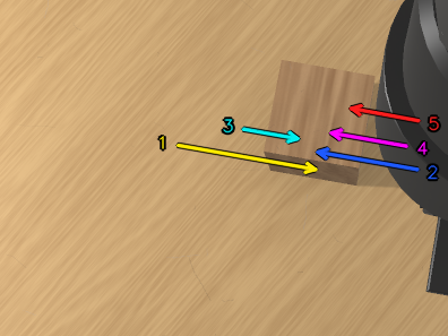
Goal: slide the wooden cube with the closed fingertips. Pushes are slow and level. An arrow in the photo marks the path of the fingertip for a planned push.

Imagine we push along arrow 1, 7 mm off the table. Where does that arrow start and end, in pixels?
From (178, 145) to (315, 169)

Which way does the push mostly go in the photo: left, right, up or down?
right

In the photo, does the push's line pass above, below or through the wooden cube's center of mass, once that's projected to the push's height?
Below it

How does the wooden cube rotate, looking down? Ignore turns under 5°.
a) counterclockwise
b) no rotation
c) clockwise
a
